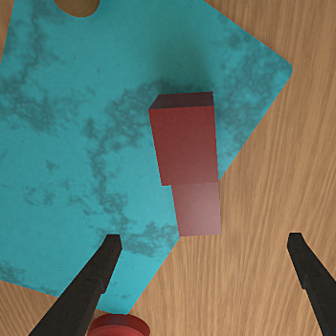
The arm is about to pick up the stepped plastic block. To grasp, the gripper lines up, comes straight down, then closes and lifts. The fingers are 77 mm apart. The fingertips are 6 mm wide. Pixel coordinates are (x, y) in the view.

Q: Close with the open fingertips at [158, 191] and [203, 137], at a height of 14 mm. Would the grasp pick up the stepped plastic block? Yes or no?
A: No
